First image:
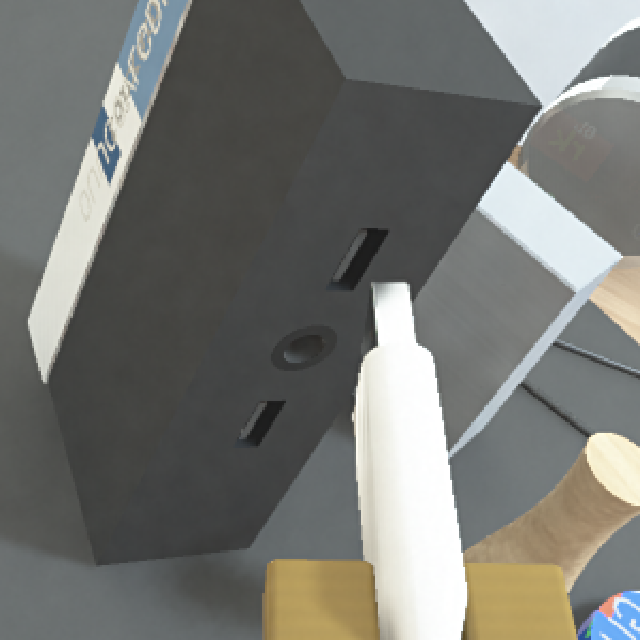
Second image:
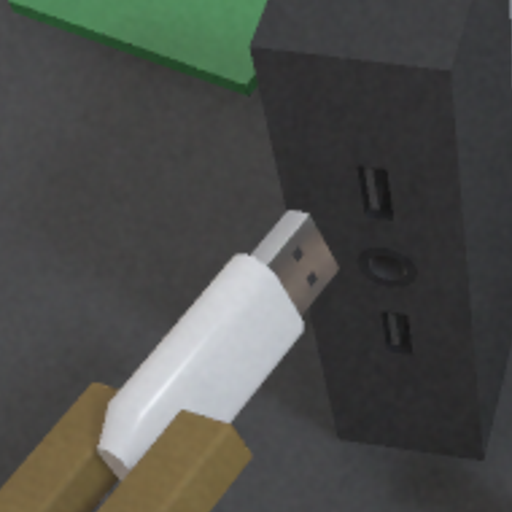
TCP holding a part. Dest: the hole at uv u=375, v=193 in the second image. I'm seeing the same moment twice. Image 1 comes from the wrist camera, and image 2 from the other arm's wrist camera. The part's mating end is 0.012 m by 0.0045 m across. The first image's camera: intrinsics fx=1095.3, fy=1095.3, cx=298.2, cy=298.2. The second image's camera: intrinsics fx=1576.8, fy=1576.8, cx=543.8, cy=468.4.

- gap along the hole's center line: 15 mm
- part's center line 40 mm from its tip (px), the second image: [158, 428]
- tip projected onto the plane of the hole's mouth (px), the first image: [340, 230]
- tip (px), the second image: [315, 238]
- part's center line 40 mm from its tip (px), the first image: [414, 600]

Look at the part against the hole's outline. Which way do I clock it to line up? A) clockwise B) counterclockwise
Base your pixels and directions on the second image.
A

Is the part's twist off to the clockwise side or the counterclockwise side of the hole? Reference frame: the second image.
counterclockwise

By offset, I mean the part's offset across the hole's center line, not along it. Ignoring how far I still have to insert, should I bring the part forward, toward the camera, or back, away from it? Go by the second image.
I should bring it back.
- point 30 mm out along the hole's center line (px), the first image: [446, 433]
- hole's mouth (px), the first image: [356, 260]

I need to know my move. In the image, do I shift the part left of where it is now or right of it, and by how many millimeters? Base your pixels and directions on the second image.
Right of it, 7 mm
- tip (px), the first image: [384, 315]

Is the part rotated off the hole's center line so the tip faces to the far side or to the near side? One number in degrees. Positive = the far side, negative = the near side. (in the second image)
-8
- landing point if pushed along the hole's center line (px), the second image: [339, 166]
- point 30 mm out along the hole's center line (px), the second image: [330, 339]
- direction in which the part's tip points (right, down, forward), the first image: [-0.02, -0.70, 0.71]

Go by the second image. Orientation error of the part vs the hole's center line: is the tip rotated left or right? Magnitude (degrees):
right, 18 degrees

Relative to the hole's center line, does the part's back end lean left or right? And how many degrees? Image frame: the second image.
left, 18 degrees

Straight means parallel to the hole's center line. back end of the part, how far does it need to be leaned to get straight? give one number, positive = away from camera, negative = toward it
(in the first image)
+13°

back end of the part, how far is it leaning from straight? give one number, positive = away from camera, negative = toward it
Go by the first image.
-13°
